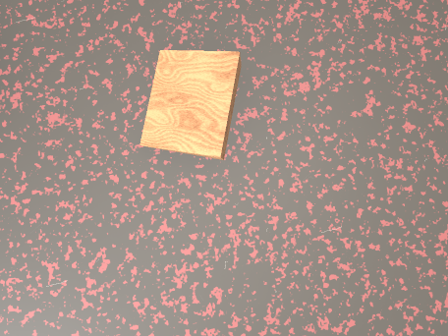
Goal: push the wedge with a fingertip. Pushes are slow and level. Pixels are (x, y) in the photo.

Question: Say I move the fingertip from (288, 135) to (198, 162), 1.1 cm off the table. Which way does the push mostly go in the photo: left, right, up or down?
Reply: left

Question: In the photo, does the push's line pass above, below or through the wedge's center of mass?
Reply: Below it

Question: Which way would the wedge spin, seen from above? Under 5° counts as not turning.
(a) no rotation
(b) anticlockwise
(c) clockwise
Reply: c
